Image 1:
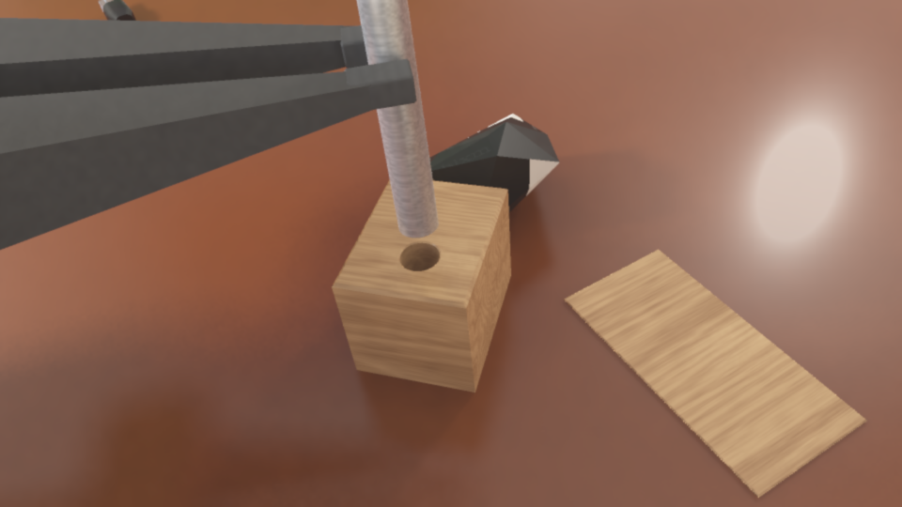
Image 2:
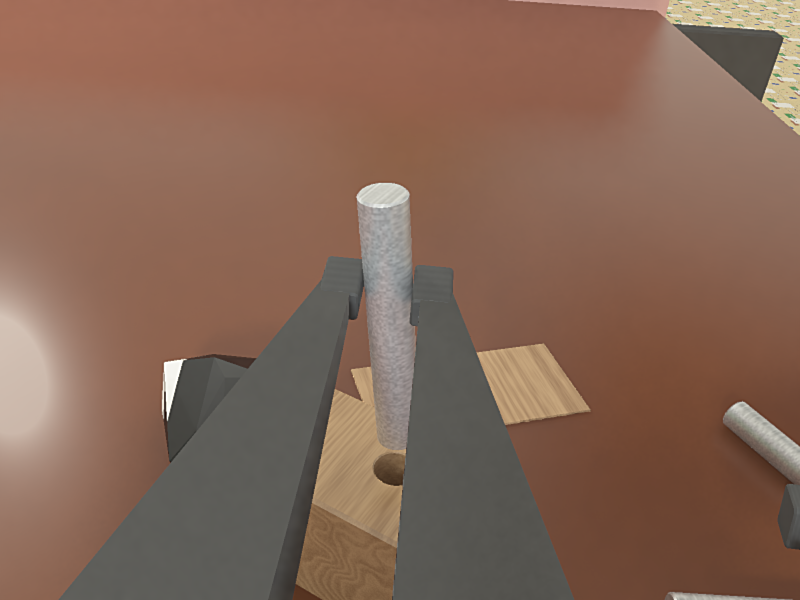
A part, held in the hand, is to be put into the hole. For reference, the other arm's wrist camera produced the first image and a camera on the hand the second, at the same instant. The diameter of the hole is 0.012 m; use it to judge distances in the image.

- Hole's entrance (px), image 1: (419, 255)
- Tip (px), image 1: (419, 227)
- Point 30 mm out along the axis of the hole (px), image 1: (406, 175)
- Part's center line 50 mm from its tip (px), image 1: (391, 59)
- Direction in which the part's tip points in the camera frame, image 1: [0.10, 0.78, 0.61]
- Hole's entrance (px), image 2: (395, 468)
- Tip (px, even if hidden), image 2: (398, 436)
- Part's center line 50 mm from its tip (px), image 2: (388, 280)
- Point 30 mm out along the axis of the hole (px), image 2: (402, 386)
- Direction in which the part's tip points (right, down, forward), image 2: [0.04, 0.82, 0.56]
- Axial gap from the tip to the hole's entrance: 11.2 mm
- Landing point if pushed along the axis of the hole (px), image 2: (395, 465)
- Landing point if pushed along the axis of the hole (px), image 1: (423, 255)
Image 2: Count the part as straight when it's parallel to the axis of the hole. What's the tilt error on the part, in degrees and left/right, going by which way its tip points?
6.4° right
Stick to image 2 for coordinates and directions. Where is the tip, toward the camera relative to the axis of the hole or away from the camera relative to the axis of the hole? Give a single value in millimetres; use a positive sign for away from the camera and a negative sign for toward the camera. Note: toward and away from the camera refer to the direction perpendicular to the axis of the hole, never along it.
1.2
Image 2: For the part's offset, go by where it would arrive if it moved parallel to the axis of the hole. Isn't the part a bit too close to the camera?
No
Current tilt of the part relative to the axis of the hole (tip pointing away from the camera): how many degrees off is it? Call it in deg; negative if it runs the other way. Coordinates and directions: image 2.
-0.1
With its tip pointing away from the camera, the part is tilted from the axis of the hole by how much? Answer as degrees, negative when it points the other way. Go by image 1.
-6.4
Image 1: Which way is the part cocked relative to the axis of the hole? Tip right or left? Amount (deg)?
Right, 0.1°
